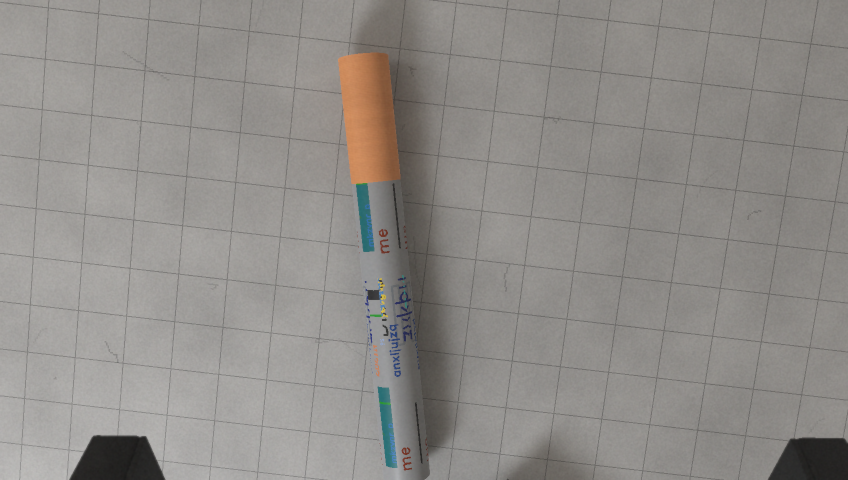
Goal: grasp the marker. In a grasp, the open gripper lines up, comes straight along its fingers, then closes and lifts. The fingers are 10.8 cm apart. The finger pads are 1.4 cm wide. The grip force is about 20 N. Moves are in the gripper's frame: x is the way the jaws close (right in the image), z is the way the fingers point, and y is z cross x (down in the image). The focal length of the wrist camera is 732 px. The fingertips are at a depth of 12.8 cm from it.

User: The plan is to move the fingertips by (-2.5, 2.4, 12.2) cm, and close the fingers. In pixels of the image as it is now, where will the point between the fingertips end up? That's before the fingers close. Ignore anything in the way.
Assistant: (374, 168)

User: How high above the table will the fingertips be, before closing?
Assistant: 1.1 cm

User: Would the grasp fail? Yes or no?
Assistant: No

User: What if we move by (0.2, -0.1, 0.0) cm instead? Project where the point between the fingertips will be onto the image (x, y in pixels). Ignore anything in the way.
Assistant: (474, 455)
